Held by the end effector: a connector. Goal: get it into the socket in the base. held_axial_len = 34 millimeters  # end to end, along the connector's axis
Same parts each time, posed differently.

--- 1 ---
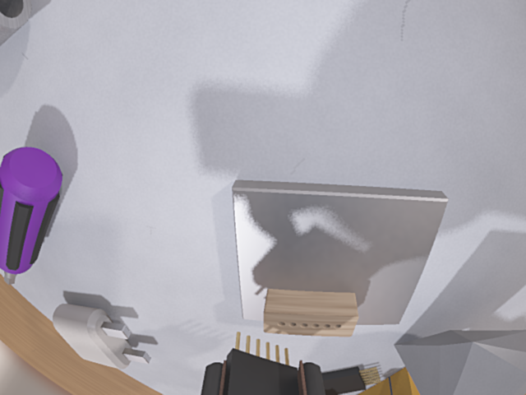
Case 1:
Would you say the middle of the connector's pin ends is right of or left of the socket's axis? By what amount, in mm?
14.3 mm left
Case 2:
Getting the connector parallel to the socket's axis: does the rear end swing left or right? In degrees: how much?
7° left
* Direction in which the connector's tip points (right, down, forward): [0.00, -0.34, 0.94]

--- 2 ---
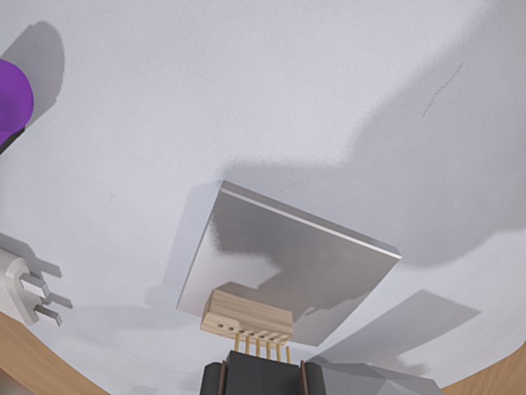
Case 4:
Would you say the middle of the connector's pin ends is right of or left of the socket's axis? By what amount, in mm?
5.6 mm right
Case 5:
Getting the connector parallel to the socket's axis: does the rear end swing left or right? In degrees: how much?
1° left
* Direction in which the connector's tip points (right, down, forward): [0.00, -0.34, 0.94]

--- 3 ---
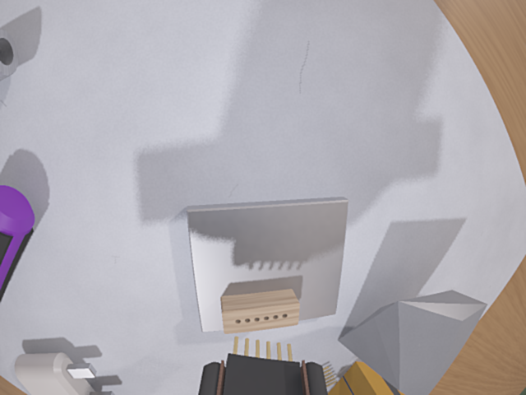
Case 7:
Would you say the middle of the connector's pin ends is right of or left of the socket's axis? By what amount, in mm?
1.7 mm left
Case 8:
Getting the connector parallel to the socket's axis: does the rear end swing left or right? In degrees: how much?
11° right
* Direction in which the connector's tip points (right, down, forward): [0.00, -0.34, 0.94]

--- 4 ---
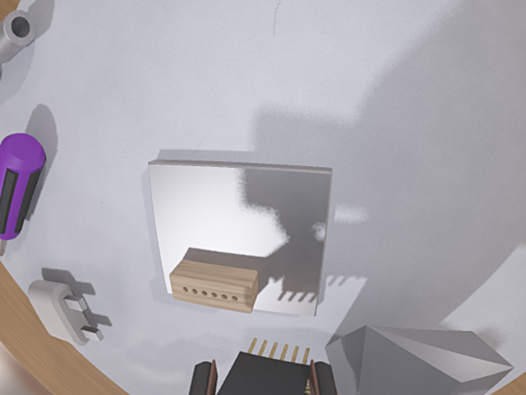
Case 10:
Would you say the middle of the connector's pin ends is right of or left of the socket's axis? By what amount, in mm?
27.9 mm right
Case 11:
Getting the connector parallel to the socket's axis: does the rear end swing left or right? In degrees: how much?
6° right
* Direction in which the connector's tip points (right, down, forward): [0.28, -0.25, 0.93]

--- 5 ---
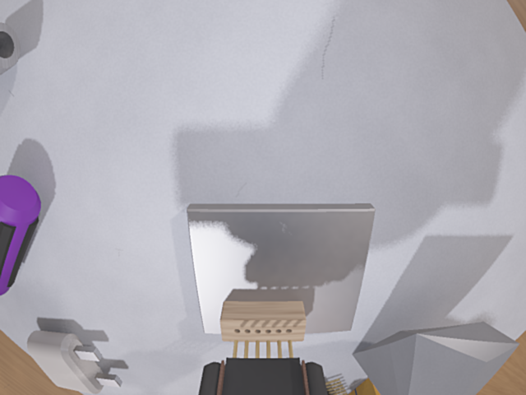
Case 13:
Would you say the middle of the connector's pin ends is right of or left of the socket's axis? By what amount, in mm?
0.0 mm
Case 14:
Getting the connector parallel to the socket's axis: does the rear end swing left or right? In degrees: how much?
0°
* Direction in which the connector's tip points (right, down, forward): [0.00, -0.34, 0.94]

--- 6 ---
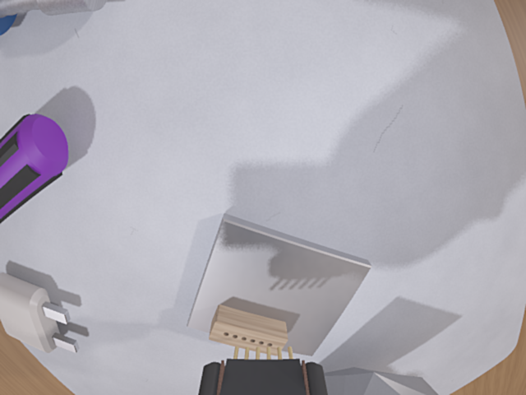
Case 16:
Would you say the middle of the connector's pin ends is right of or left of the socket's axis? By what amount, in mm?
5.3 mm right
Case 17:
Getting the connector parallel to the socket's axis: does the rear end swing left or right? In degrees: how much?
2° right
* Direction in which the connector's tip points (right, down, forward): [0.00, -0.10, 1.00]

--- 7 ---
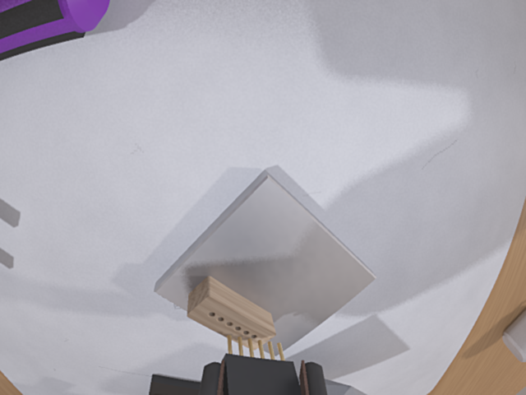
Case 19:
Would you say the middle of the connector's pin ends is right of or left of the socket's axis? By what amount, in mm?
6.1 mm right
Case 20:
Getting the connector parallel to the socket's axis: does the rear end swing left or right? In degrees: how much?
1° right
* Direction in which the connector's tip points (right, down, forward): [-0.14, -0.39, 0.91]

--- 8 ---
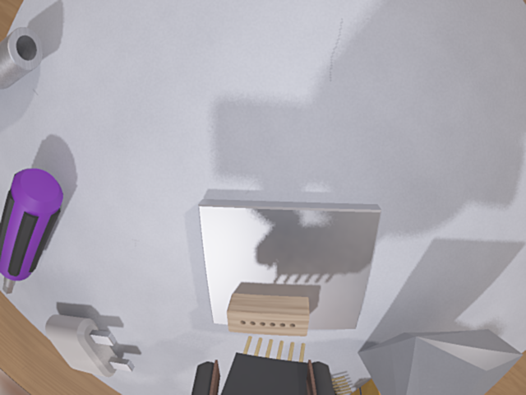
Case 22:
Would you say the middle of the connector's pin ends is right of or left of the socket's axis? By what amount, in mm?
3.6 mm right
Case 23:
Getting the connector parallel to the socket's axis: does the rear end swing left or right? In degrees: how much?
6° right
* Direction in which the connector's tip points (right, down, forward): [0.20, -0.37, 0.91]
